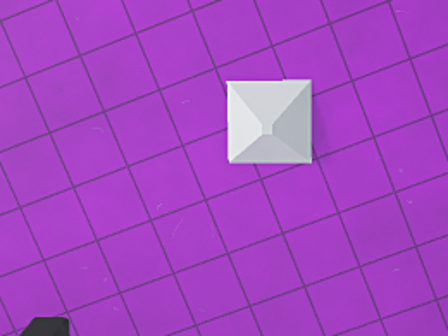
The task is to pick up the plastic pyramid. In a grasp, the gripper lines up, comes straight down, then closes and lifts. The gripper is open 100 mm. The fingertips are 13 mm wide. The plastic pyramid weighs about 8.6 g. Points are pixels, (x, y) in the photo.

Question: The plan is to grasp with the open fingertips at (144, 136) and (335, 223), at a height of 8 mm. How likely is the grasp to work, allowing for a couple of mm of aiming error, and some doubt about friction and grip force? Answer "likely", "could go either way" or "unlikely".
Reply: unlikely
